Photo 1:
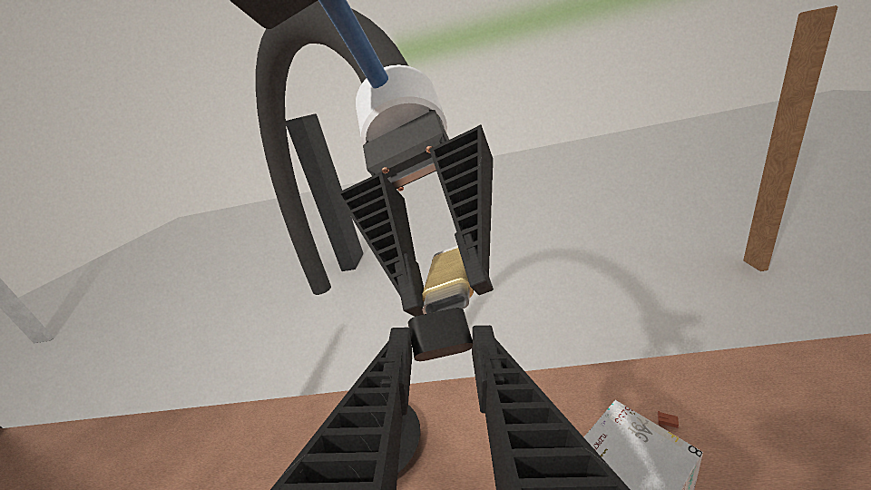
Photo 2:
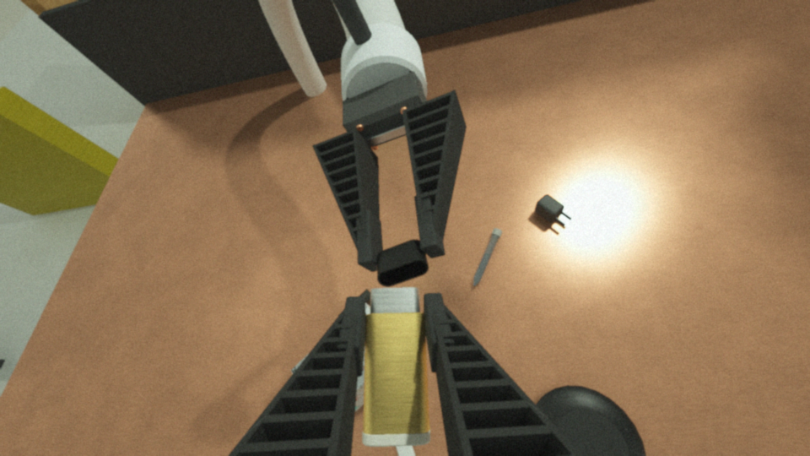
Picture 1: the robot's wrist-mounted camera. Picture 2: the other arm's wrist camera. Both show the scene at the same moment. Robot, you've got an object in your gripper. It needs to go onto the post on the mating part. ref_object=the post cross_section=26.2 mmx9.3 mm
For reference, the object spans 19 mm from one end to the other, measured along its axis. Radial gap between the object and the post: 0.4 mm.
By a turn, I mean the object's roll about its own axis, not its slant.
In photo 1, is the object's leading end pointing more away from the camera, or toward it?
away
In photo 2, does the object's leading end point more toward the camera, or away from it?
toward
